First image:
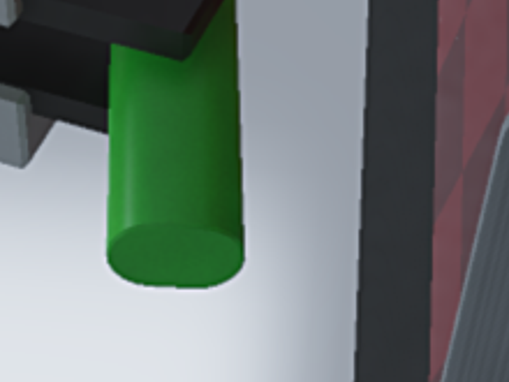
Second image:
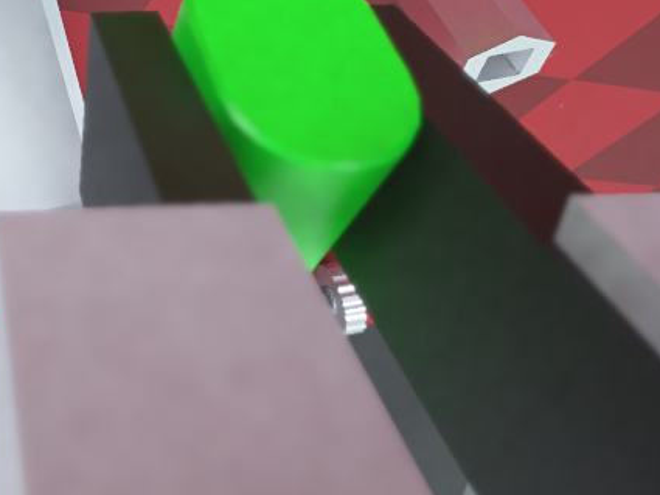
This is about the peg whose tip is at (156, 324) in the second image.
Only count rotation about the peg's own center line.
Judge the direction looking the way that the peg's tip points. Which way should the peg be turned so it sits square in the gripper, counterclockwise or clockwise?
clockwise
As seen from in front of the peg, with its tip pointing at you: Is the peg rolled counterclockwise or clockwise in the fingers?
clockwise
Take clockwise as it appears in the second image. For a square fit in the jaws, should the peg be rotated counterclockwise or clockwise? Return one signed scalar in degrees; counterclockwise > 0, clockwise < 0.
-6
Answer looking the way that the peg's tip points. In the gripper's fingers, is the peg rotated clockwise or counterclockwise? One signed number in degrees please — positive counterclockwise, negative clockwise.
6
